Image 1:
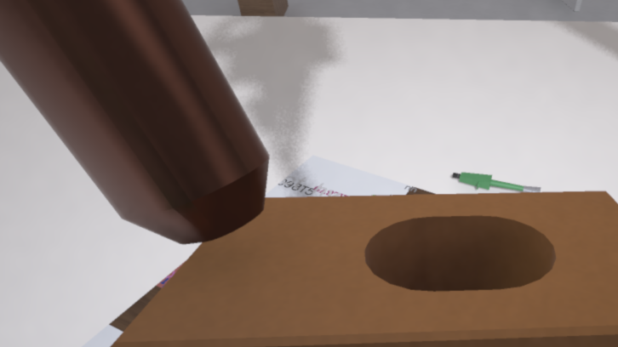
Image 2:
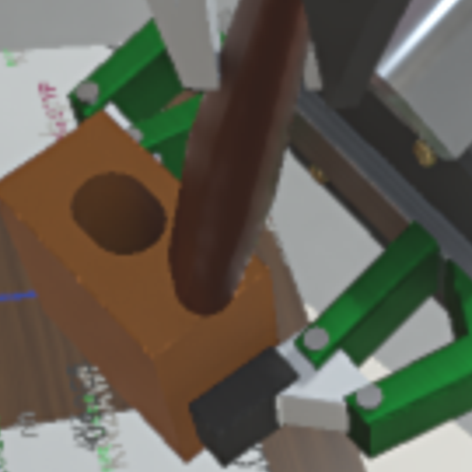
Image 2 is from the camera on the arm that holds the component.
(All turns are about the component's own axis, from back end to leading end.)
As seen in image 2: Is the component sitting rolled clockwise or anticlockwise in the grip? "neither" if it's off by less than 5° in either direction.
anticlockwise

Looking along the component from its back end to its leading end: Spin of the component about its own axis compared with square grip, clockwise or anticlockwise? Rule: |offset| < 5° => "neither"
anticlockwise

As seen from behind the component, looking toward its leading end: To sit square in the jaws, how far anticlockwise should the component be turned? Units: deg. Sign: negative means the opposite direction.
-12.7
